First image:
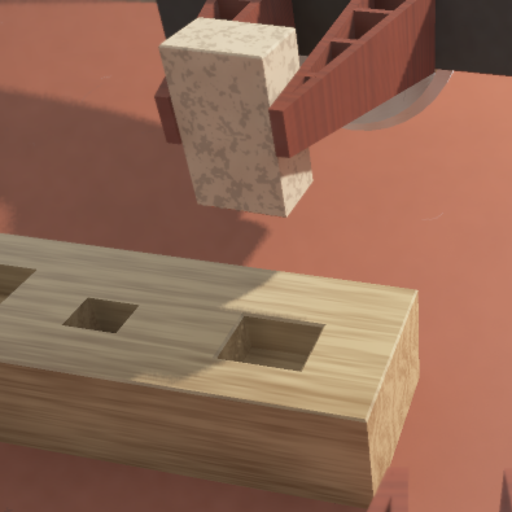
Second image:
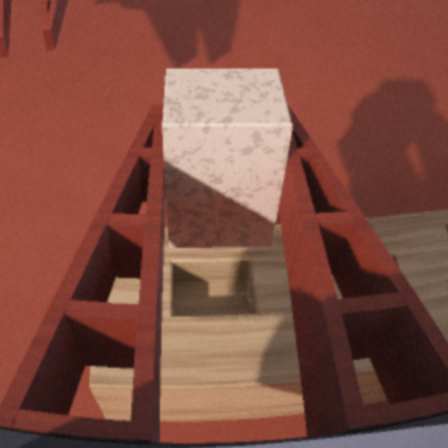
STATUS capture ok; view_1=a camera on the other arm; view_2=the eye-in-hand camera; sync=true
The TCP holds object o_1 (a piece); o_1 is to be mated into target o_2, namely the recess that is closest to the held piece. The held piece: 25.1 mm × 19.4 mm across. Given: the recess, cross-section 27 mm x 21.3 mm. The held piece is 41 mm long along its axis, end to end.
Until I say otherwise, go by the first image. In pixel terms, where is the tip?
[256, 193]
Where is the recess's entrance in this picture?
[270, 340]
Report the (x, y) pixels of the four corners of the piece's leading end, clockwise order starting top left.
[230, 171], [311, 183], [285, 217], [200, 204]
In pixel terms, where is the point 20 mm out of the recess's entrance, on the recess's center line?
[260, 288]
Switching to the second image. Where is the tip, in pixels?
[218, 218]
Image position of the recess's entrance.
[213, 286]
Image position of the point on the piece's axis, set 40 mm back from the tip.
[225, 96]
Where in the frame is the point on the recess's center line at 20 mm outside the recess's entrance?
[216, 254]
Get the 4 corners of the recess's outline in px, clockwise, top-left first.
[172, 261], [249, 259], [256, 311], [173, 314]
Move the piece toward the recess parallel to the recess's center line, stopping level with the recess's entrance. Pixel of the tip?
[210, 303]
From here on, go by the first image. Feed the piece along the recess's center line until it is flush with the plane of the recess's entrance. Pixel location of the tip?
[282, 327]
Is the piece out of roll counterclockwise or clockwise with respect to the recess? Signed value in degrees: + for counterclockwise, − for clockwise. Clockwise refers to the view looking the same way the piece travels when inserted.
-1
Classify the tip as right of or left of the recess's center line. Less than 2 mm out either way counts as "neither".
Right
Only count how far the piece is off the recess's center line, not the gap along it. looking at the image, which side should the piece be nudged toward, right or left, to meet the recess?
left
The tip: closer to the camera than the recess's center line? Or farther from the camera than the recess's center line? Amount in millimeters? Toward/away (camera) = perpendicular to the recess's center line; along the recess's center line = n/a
Farther, 5.3 mm
